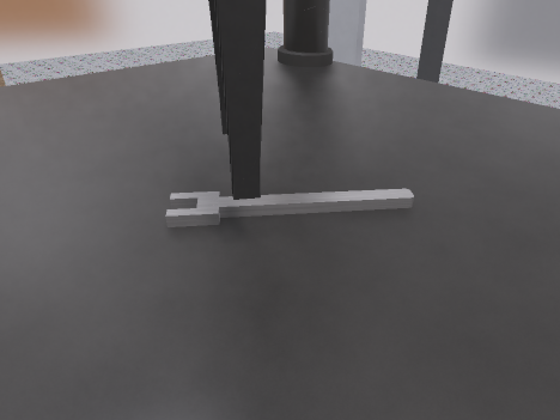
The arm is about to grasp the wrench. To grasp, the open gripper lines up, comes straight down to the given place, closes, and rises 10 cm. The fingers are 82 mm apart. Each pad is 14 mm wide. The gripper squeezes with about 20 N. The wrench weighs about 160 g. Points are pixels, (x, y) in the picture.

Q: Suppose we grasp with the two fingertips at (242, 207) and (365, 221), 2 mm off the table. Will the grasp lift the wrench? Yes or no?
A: No
